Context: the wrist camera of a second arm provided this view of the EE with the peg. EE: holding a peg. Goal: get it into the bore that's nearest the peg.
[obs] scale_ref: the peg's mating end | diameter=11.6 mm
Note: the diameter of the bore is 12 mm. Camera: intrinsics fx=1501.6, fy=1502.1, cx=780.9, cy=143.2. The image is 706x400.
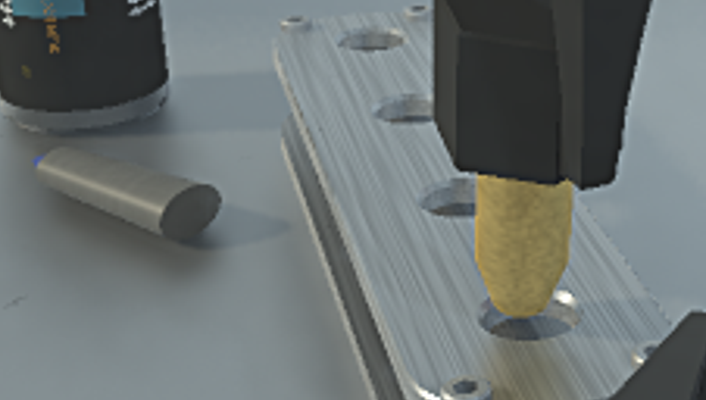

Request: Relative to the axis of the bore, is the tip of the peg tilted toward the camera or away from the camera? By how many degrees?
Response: Away, 7.8°

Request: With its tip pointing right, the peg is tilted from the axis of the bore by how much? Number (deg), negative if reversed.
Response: -2.9

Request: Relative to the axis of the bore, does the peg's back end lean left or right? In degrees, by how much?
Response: Right, 2.9°

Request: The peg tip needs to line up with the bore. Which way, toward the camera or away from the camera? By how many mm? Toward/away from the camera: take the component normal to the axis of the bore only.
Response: Away, 1.4 mm

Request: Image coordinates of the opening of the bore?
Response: (530, 313)

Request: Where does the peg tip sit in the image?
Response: (520, 300)

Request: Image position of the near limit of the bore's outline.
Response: (530, 337)

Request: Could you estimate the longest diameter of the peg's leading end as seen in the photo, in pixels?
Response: 56 px

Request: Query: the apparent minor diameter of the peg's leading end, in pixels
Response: 34 px

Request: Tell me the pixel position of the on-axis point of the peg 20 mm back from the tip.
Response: (526, 166)

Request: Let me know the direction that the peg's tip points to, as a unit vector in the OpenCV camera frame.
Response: [-0.12, 0.85, 0.51]

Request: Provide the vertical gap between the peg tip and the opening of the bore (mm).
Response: 2.8 mm

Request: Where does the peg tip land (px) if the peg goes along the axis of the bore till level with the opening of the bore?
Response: (520, 319)

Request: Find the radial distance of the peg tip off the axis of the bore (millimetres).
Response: 1.9 mm
